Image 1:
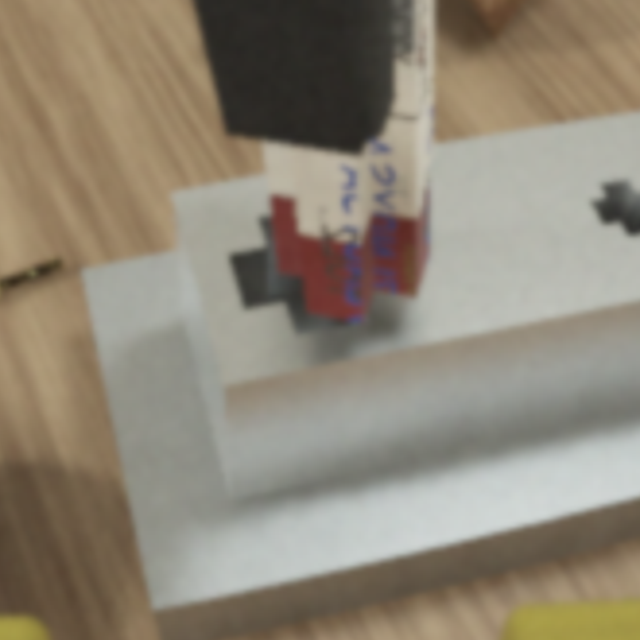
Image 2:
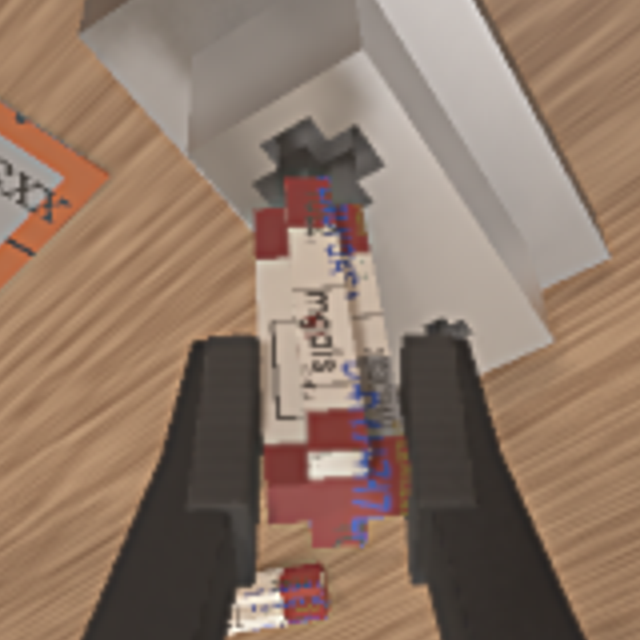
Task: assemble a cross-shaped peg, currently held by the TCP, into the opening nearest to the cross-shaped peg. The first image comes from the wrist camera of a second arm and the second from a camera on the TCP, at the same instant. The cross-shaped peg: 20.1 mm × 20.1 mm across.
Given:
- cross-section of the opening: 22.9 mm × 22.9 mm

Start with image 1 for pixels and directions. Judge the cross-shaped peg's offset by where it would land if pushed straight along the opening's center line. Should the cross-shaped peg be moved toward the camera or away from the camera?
away from the camera
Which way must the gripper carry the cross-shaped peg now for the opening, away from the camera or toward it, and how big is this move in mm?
Away from the camera, 3.8 mm.
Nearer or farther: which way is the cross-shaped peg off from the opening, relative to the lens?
Nearer
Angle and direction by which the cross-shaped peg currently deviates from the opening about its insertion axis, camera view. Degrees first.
32° clockwise
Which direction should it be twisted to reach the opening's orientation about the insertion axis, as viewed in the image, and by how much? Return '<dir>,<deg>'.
counterclockwise,32
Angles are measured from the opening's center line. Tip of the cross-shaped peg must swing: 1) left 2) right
1
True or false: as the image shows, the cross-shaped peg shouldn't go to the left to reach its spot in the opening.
False
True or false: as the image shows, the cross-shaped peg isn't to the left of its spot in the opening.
True
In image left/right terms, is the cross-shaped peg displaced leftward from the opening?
No
